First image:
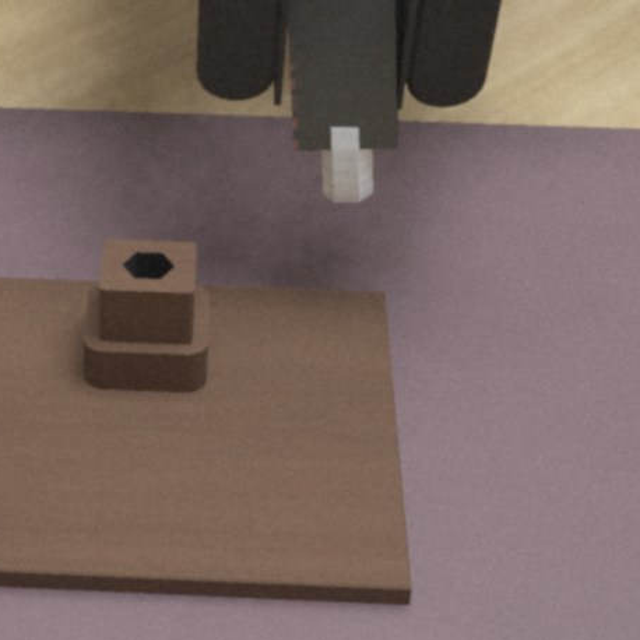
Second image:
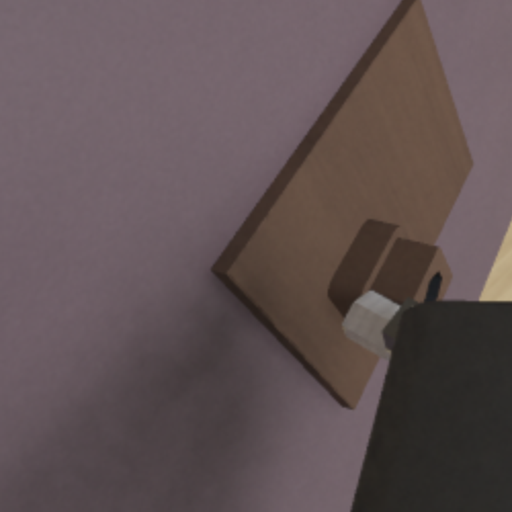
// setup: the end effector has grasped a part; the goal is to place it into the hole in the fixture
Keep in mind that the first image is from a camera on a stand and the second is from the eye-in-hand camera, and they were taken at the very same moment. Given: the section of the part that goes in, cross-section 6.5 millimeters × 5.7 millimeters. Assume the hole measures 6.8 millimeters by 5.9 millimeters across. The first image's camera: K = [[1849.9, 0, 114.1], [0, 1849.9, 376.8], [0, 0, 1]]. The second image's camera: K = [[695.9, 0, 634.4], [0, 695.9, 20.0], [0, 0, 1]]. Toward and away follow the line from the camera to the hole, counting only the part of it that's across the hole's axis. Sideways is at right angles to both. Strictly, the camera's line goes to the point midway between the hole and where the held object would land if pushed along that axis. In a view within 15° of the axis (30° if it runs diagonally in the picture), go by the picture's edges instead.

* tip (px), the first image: (348, 194)
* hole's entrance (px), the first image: (148, 265)
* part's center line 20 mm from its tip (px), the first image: (343, 47)
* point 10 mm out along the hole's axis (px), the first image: (149, 199)
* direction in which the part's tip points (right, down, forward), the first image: [0.09, 0.89, 0.46]
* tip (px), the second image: (357, 312)
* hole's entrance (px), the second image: (433, 289)
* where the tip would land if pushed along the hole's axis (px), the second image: (344, 309)
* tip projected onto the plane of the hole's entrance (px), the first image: (346, 207)

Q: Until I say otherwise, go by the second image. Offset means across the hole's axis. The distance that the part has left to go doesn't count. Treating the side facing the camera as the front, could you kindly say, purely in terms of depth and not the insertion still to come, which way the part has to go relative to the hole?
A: Toward the back

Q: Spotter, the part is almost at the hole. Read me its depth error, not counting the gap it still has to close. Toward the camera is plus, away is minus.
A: +29.1 mm

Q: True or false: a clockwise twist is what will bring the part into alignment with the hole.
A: False

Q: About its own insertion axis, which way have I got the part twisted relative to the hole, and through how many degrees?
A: Clockwise, through 6 degrees.

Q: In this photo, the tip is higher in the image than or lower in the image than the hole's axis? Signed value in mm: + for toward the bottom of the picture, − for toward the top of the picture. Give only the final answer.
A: 5.7

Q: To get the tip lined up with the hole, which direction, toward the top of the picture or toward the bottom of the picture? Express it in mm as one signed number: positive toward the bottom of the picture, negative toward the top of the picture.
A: -5.7

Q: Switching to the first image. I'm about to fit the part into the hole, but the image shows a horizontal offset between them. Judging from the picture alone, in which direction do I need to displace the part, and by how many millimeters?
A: Left, 25.2 mm.

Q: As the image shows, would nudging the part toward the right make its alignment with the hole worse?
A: Yes
